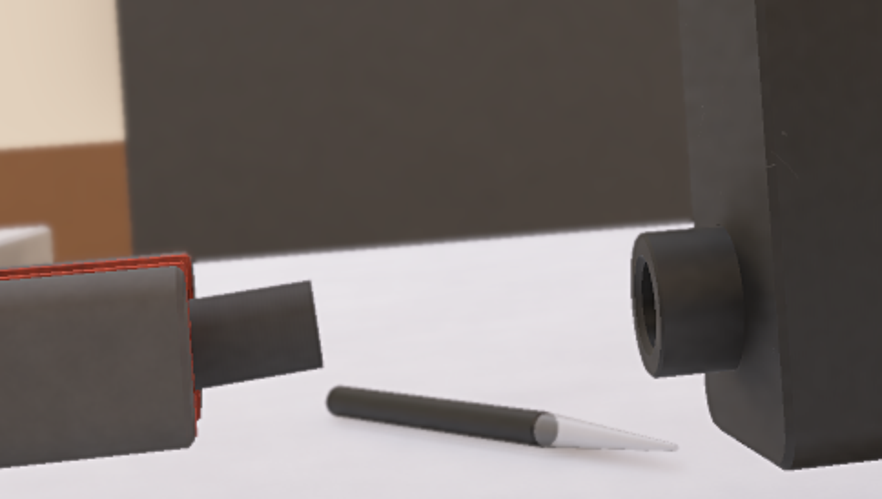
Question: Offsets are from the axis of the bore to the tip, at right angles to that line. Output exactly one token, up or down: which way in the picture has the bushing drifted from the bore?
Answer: up

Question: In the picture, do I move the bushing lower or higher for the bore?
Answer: Move it lower in the picture.

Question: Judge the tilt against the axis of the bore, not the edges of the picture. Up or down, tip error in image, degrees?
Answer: Up 4°

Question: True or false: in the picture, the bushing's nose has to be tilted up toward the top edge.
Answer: False

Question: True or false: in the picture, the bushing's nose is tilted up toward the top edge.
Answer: True

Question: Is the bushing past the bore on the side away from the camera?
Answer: No
